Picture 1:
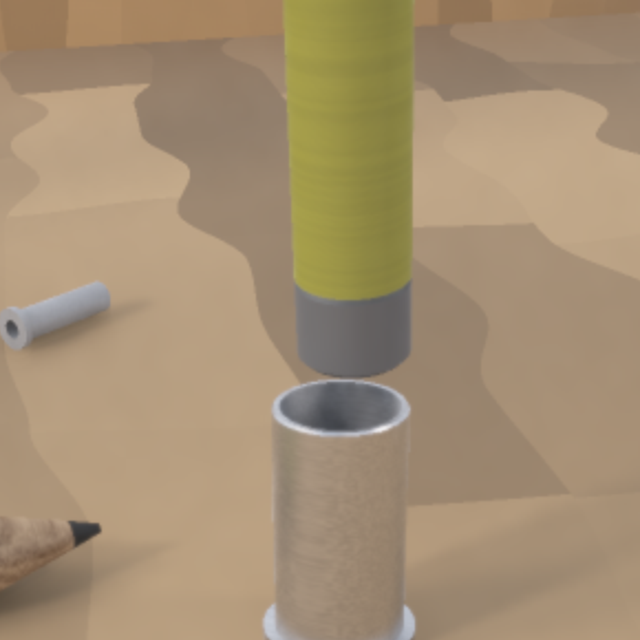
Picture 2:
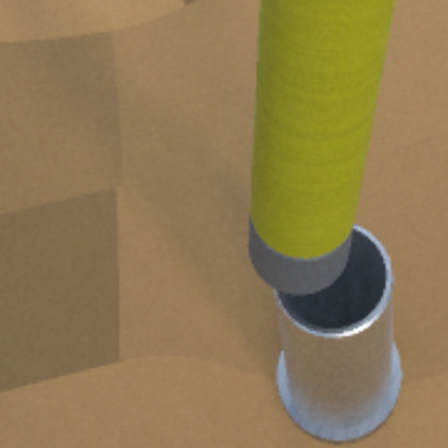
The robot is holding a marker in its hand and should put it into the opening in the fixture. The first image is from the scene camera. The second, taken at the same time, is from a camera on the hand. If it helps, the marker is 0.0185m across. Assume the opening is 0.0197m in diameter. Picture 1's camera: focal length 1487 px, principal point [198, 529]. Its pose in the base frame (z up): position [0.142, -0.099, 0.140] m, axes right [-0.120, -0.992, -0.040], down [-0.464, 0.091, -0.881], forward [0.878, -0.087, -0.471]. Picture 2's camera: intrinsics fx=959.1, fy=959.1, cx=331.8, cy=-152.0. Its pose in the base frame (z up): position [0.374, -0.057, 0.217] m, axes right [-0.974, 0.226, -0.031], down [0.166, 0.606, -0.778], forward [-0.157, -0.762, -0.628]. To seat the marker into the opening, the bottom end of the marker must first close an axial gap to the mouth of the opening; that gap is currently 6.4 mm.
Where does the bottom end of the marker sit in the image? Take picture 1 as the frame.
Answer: [354, 354]

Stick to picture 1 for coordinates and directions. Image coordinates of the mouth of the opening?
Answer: [340, 405]

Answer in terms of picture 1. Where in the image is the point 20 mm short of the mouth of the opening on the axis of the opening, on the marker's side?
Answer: [341, 286]

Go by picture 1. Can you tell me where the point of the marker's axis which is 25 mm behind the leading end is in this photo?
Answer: [351, 209]

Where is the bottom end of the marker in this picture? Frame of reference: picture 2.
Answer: [298, 246]

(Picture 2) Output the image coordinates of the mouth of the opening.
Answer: [333, 274]

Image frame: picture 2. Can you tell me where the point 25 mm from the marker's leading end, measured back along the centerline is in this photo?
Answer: [307, 172]

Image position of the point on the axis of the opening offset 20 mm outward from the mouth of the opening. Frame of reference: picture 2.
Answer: [330, 216]

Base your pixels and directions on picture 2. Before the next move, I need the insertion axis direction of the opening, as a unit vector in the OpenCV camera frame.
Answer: [0.03, 0.78, 0.63]

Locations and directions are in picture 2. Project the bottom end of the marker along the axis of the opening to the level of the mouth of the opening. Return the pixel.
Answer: [300, 264]

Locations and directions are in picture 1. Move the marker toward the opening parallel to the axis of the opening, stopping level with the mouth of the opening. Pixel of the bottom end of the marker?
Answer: [353, 390]

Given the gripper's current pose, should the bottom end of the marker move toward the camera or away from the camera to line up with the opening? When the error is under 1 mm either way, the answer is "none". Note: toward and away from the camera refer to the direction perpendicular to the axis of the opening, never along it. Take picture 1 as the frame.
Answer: Toward

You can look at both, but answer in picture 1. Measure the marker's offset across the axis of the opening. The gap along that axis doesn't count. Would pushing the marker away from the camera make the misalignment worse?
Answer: Yes

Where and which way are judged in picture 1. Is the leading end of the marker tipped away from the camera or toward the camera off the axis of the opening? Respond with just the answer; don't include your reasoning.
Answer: Away

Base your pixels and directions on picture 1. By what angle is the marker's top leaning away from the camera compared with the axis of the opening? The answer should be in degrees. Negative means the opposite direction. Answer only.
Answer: -6.3
